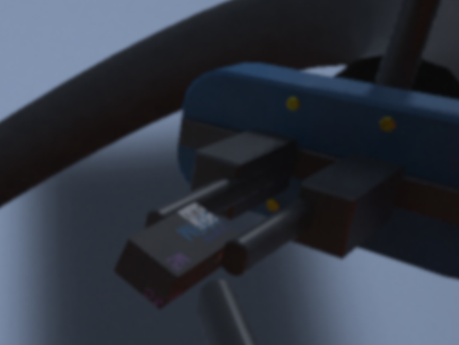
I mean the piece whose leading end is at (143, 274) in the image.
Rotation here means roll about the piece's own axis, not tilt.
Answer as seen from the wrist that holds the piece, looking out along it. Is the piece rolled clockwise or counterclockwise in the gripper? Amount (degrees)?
counterclockwise, 17.9 degrees
